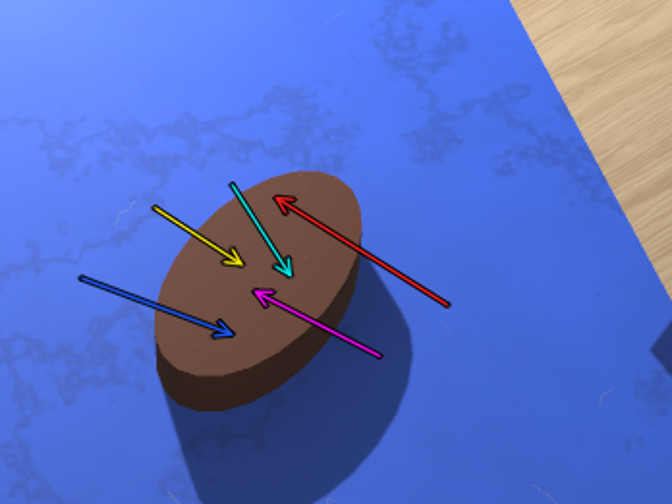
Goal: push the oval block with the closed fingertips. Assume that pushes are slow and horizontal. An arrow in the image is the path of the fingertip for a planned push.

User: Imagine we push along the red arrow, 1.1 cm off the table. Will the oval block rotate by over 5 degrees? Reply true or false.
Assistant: true
